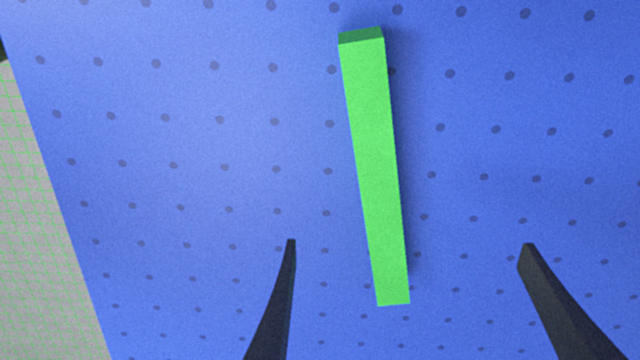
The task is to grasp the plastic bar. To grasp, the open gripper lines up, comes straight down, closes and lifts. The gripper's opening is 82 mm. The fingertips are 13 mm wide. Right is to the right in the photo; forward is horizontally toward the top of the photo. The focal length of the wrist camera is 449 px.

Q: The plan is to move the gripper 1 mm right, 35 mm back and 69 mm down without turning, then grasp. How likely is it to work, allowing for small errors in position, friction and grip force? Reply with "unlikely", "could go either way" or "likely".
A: unlikely

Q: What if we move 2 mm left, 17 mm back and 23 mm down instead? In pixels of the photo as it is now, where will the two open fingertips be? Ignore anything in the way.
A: [297, 245] and [487, 248]

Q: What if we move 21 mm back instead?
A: [297, 291] and [507, 295]
